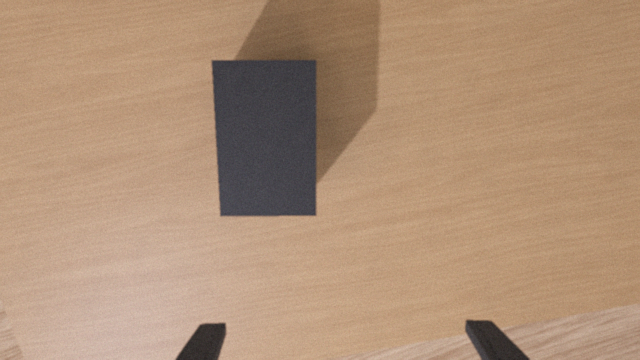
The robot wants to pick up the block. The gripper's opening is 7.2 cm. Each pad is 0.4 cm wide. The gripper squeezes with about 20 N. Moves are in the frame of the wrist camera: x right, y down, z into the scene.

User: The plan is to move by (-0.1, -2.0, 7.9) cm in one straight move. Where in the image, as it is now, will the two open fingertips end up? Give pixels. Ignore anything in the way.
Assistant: (257, 231) and (408, 230)

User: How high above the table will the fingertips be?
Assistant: 8.9 cm

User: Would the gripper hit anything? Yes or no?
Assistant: No
